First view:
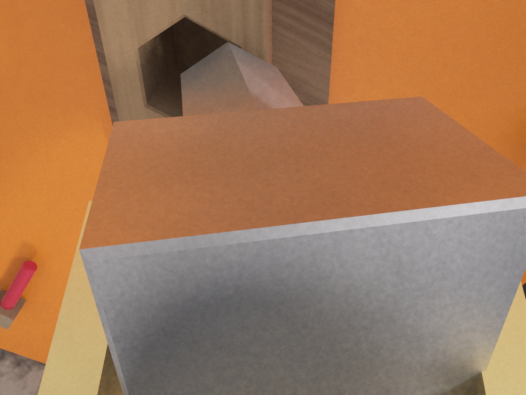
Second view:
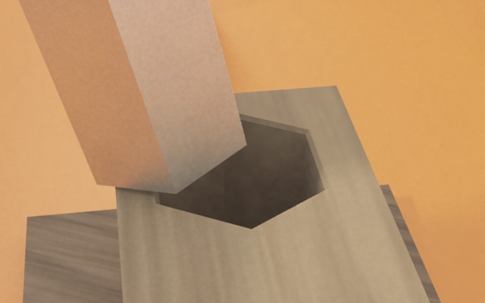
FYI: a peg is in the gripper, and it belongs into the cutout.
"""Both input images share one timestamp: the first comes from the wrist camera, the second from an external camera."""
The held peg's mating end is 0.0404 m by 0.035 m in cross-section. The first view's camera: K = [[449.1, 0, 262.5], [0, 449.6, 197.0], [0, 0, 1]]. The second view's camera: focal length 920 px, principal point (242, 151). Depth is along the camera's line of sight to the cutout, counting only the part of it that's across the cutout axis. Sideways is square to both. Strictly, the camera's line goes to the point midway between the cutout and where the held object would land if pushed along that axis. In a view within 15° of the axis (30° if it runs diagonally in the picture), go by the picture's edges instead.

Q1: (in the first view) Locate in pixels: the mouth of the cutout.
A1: (190, 78)

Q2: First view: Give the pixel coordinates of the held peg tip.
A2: (231, 97)

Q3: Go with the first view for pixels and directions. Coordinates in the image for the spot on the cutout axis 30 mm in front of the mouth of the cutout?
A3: (173, 109)

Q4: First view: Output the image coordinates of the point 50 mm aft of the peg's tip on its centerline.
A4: (251, 158)

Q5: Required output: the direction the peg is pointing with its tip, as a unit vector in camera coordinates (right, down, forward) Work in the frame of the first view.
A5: [-0.17, -0.53, 0.83]

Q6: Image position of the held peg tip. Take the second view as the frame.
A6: (167, 137)

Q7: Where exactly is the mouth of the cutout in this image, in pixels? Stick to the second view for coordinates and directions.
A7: (236, 164)

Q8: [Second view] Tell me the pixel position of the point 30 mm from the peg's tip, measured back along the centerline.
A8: (131, 31)

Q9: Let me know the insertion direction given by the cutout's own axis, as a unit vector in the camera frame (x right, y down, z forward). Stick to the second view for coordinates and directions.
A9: [-0.01, 0.80, 0.60]

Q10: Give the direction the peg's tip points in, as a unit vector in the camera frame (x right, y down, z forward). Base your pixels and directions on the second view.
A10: [0.21, 0.74, 0.63]

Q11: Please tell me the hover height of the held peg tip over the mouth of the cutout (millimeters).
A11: 5 mm

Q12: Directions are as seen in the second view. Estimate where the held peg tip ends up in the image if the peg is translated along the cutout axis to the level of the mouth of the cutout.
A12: (168, 155)

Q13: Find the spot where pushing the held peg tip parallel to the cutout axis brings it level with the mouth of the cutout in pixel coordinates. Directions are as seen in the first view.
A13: (232, 92)

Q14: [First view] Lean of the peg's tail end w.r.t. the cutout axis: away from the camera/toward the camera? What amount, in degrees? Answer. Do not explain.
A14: toward, 7.0 degrees

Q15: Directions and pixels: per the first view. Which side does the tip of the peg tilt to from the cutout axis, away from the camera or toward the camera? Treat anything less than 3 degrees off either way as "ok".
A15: away

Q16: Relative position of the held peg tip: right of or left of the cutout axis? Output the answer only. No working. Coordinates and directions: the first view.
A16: right

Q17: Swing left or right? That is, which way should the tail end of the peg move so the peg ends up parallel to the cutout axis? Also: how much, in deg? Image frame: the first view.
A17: left, 10.9 degrees

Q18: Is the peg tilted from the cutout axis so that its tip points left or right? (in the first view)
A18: left

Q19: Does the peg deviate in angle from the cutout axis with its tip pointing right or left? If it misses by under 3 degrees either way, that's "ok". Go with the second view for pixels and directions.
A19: right

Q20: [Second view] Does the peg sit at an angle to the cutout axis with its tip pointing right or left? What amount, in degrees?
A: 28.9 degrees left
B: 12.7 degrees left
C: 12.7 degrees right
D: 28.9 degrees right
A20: C
